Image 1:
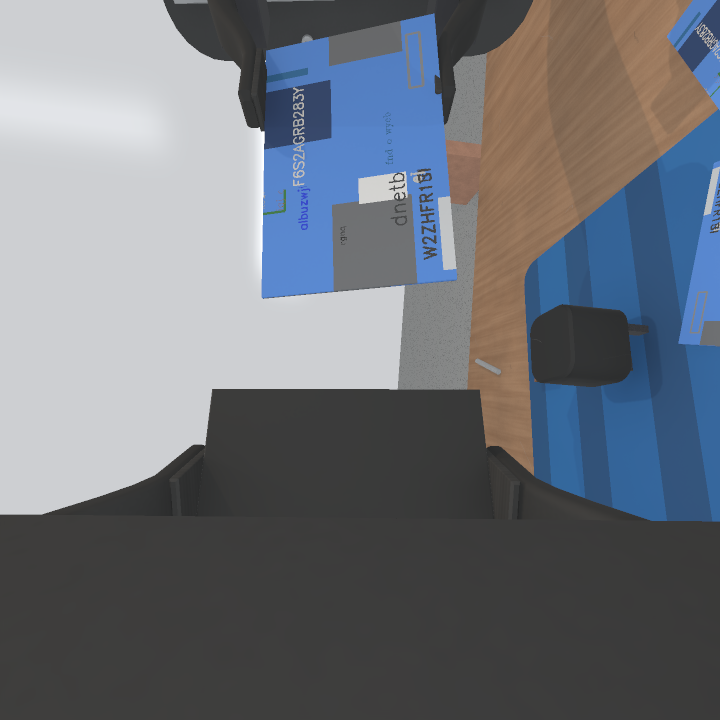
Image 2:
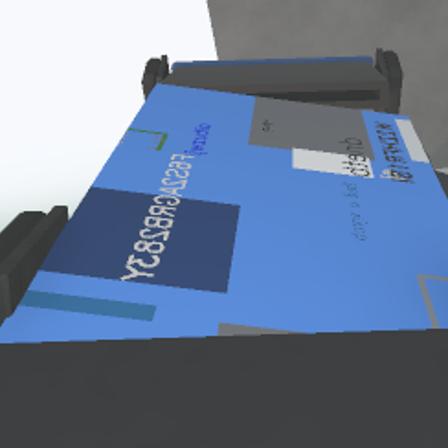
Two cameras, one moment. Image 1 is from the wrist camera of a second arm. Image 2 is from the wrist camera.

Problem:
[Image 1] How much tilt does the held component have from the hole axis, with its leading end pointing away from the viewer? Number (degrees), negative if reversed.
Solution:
7.6

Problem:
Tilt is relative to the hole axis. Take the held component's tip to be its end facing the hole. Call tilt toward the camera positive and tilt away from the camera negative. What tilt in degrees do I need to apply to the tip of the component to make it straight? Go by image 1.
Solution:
+7.6°

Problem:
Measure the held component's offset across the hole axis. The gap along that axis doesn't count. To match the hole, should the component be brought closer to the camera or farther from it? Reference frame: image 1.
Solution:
Closer

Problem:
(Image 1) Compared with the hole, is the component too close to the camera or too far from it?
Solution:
Too far

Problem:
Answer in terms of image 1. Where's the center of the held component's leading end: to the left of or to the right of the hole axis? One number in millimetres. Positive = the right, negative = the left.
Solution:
2.4

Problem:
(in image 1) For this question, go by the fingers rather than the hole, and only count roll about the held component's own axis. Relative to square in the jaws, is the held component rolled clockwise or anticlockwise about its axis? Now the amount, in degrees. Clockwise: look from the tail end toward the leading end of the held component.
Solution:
9.2° clockwise

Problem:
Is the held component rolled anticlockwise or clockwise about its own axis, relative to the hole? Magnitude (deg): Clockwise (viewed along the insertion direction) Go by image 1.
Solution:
9.3° clockwise

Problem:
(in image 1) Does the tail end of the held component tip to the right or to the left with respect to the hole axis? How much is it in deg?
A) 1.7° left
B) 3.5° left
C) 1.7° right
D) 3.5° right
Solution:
A

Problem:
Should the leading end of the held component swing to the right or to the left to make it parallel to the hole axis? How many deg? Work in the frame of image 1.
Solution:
1.7° left
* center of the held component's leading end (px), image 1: (354, 289)
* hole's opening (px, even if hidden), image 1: (345, 393)
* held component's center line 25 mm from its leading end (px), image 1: (352, 207)
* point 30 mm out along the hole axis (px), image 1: (345, 280)
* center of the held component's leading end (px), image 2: (282, 101)
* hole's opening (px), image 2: (272, 98)
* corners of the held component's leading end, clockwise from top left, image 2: (163, 83), (401, 115), (400, 118), (162, 87)
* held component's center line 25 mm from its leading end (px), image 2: (280, 147)
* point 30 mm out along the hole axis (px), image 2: (272, 125)
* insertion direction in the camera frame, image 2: [-0.01, -0.16, 0.99]
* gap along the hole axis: 30.4 mm
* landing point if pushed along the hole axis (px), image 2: (281, 77)
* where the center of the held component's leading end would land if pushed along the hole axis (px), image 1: (355, 398)
